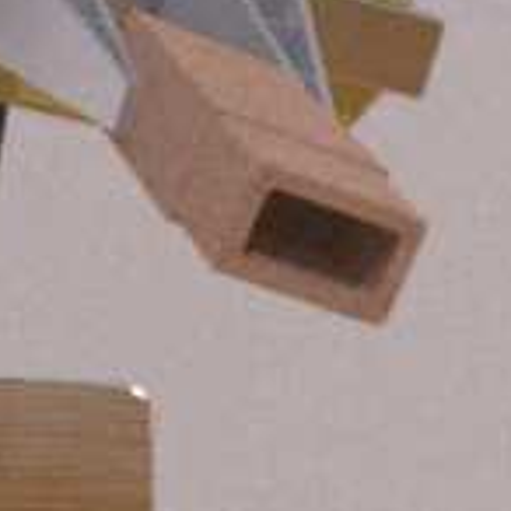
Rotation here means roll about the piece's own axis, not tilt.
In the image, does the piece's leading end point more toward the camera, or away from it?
toward

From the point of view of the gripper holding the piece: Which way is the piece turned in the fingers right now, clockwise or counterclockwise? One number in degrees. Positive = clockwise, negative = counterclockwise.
-7

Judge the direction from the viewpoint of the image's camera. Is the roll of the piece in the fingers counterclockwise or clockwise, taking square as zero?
clockwise

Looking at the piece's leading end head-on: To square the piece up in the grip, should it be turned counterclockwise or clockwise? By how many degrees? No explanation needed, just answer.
7° counterclockwise

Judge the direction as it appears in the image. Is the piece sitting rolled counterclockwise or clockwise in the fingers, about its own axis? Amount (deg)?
7° clockwise
